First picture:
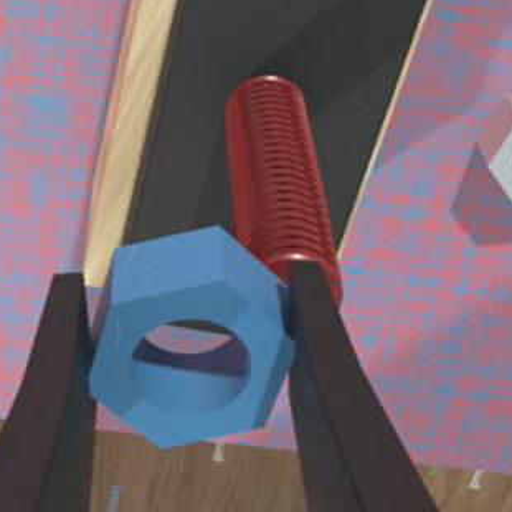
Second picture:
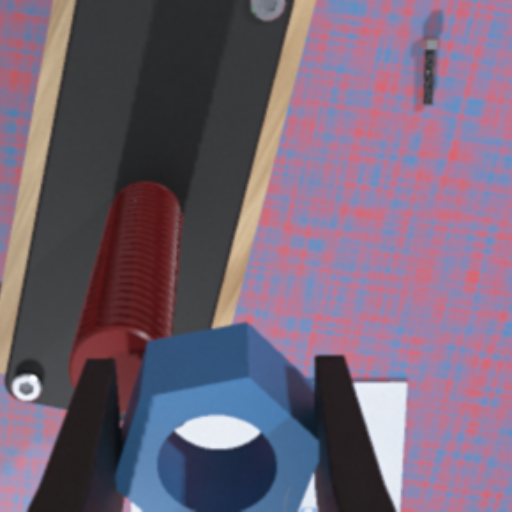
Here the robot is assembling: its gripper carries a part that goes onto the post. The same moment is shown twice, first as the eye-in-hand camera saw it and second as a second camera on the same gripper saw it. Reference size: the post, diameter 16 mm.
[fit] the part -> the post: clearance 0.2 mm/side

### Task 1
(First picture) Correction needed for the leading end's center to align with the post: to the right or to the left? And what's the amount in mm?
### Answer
right, 15.1 mm

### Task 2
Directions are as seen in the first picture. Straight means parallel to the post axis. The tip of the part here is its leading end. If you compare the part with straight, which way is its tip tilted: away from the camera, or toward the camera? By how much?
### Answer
Away from the camera, 2 degrees

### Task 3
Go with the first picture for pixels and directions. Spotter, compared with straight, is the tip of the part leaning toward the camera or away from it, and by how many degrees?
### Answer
Away from the camera, 2°

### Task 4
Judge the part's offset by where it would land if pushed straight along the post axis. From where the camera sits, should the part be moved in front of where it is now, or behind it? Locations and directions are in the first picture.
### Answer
behind

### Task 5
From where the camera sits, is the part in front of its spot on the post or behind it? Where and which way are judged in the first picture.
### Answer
in front
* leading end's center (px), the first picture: (188, 308)
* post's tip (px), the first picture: (291, 298)
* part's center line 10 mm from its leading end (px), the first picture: (190, 351)
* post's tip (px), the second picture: (118, 372)
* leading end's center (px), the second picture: (218, 403)
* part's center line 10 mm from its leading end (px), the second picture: (217, 448)
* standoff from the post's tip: 4.9 mm
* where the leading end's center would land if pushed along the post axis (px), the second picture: (218, 384)
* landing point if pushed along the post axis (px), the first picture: (188, 288)
